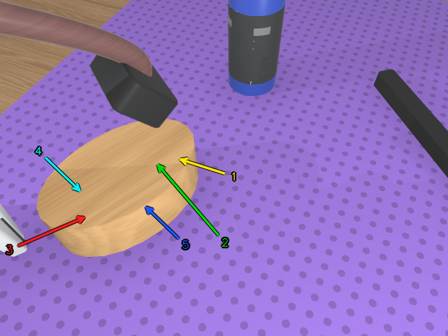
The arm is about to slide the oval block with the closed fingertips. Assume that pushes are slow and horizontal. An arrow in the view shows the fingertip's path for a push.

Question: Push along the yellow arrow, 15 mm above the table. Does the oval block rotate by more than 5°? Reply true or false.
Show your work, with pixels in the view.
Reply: The push goes from (224, 173) to (180, 159).
In the view, it goes mostly left.
The center of mass is at (126, 184). Projected to the push's height, it's at (128, 189).
The push's line passes above the center of mass.
Pushing left, above the center of mass, turns it counterclockwise.
Answer: true
